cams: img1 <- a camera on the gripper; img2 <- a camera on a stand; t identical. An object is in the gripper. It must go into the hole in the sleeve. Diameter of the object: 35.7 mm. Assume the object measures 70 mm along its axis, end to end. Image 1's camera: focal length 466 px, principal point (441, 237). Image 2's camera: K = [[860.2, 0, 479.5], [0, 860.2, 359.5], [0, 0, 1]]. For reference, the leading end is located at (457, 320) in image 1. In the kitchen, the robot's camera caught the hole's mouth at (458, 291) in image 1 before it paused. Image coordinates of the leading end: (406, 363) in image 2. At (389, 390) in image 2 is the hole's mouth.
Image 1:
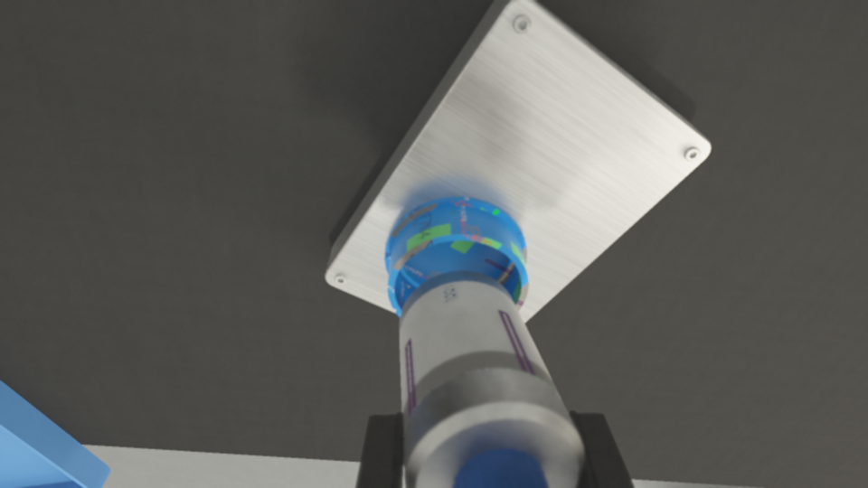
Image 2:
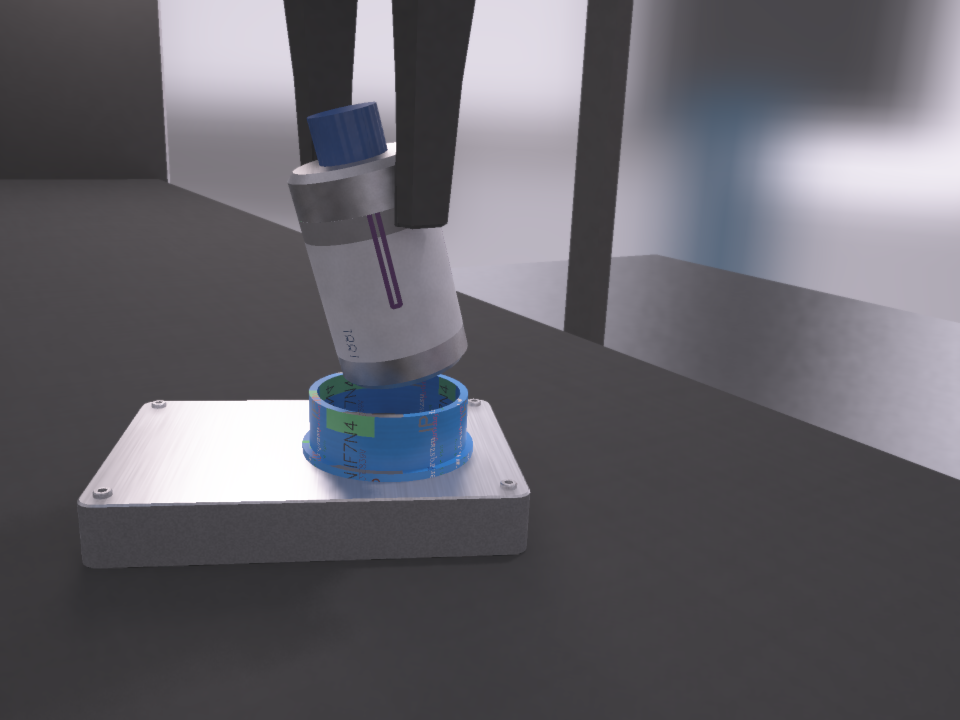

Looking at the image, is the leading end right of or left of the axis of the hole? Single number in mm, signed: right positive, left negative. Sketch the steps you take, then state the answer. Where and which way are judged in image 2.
Leading end at (406, 363), hole at (389, 390)
Gap along the axis ≈ 6.9 mm
Pushed straight in, it lands at (406, 387)
Its miss has a component of 17.0 px right
Scale that way ≈ 3.58 px/mm
Offset = 17.0 / 3.58 = 4.7 mm
So: 4.7
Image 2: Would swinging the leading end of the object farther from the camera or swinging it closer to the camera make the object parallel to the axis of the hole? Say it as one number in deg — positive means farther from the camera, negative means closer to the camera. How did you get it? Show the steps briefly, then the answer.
If it were straight, the object would be seen about 73° from end-on
It's seen about 69° from end-on
Its tail end leans 73 - 69 = 4° closer to the camera, so its leading end points farther from the camera
So: -4
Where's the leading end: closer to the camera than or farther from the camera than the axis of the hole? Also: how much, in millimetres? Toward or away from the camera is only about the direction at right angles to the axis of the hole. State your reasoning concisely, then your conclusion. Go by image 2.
Image 2: leading end at (406, 363), hole at (389, 390)
Image 1: leading end at (457, 320), hole at (458, 291)
Let g be the gap along the axis, d the offset away from image 2's camera, and s the offset to the right in image 2
s ≈ 4.8 mm
In image 2 it looks 7.5 mm out along the axis: 0.95 g + 0.31 d = 7.5
In image 1 it looks -0.8 mm across the axis (right is positive): 0.75 d - 0.66 s = -0.8
Solving: g = 6.9 mm, d = 3.2 mm
So: Farther, 3.2 mm
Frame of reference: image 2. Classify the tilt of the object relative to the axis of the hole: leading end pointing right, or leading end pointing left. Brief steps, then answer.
Leading end at (406, 363)
50 mm back along its center line: (361, 188)
If it were straight, that would be at (410, 182)
The difference has a component of 48.4 px left
At about 3.85 px/mm, that's 48.4 / 3.85 = 12.6 mm
Its tail end leans asin(12.6 / 50) = 15° that way, so its leading end points right
So: Right
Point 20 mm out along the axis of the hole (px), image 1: (461, 340)
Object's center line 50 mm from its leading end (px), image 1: (489, 449)
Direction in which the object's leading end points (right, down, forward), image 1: [-0.10, -0.38, 0.92]
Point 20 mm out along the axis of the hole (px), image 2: (390, 320)
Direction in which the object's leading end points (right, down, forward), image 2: [0.20, 0.91, 0.37]
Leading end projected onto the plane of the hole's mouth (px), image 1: (456, 304)
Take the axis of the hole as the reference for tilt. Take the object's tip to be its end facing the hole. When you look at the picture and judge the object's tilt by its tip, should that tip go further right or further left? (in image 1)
The tip should go further right.
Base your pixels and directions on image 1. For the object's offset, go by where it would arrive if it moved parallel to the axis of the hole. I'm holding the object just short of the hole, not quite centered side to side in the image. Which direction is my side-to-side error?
Leftward.
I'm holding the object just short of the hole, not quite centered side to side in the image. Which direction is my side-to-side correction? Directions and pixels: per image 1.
Rightward.
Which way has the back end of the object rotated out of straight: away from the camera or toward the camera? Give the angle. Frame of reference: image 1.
Toward the camera, 14°
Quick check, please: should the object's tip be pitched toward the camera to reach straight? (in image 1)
Yes
